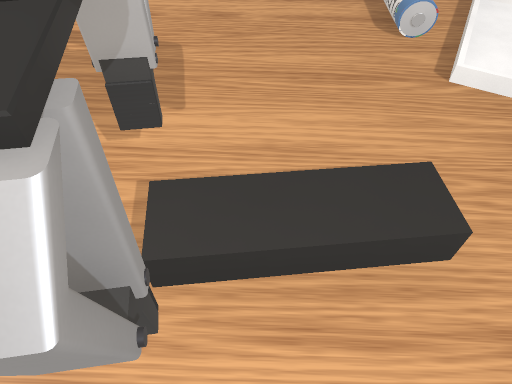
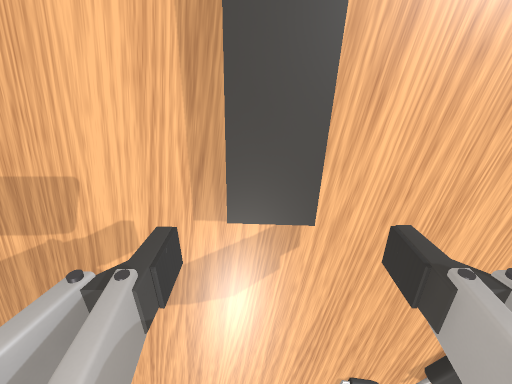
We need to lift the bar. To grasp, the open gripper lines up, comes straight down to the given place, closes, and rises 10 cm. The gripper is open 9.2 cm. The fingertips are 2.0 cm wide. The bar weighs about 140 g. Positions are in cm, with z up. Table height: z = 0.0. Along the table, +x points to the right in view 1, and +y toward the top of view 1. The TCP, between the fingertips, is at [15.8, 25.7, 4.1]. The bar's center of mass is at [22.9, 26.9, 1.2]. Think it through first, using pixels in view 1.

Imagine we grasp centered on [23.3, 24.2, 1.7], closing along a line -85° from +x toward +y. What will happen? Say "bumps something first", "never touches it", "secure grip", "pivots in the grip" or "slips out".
Open fingertips: [298, 186] and [338, 380]
Their height above the table: 1.7 cm
Way in: a finger hits the bar at [280, 176].
Answer: bumps something first
